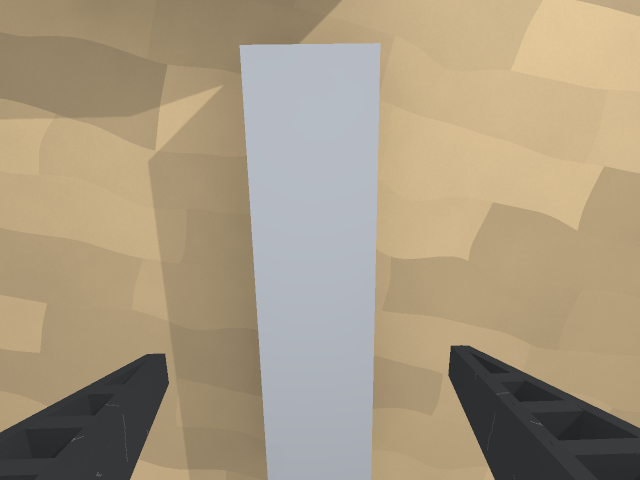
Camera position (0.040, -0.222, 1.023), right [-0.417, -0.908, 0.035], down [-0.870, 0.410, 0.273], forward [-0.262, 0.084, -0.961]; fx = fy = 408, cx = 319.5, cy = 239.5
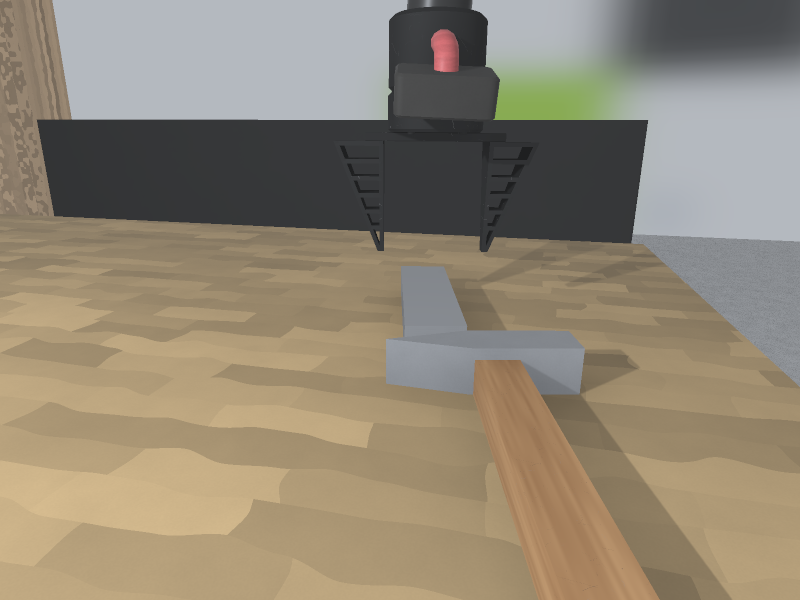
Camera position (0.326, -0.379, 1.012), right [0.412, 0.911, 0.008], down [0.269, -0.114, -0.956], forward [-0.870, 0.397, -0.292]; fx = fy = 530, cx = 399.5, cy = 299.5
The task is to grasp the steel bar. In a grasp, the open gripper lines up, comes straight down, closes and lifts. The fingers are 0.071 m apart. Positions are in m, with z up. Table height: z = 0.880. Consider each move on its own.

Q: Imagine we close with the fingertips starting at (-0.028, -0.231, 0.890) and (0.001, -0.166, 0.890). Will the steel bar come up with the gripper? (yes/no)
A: yes

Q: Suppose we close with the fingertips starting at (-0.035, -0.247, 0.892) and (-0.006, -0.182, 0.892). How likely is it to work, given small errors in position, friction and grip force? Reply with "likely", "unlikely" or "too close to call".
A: too close to call
